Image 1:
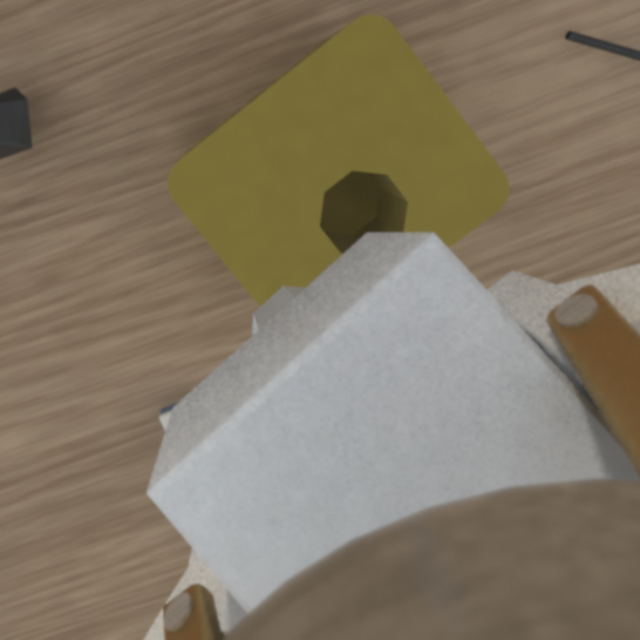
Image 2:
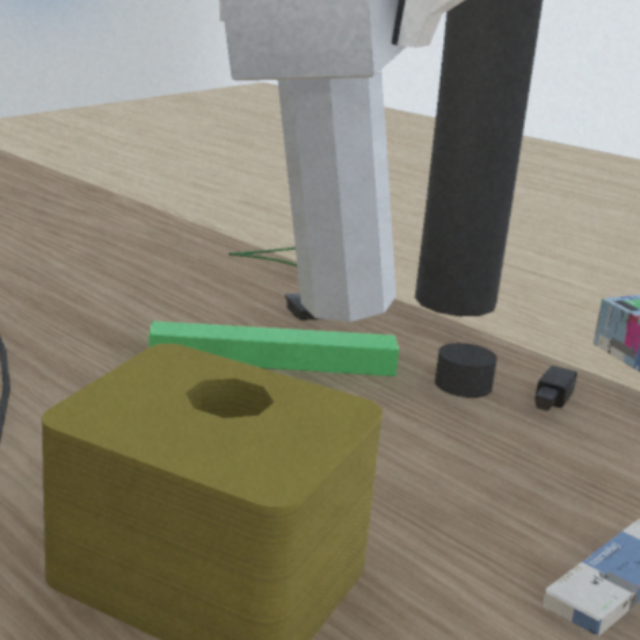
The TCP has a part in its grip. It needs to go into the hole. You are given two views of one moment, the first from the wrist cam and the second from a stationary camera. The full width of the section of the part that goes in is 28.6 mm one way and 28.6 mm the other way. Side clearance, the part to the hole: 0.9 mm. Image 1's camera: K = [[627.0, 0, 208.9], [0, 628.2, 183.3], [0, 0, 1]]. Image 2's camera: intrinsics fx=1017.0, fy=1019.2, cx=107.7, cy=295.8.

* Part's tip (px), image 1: [300, 336]
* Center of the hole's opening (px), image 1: [363, 214]
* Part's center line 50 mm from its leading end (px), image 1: [328, 375]
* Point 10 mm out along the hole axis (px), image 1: [370, 218]
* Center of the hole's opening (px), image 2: [229, 397]
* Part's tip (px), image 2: [348, 299]
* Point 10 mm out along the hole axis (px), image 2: [230, 372]
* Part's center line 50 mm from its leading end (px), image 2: [336, 158]
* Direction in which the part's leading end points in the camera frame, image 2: [0.18, 0.89, 0.42]
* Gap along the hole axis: 46.5 mm
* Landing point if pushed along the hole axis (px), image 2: [335, 422]
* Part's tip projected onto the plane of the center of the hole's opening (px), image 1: [284, 291]
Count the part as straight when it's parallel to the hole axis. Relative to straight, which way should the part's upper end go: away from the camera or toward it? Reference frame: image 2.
Its upper end should go away from the camera.
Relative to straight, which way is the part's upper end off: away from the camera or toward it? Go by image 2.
Its upper end is off toward the camera.
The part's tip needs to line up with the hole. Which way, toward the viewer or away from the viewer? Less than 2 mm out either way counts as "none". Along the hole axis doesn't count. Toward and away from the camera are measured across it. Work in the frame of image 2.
Away
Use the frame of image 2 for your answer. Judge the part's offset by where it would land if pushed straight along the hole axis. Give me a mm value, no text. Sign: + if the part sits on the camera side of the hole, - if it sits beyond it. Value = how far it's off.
12.0
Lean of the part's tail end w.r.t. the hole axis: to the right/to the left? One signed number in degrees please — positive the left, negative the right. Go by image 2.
10
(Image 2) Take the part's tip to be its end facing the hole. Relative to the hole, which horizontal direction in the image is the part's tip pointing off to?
Right
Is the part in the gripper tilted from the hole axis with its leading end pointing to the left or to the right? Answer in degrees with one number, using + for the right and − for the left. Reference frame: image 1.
1
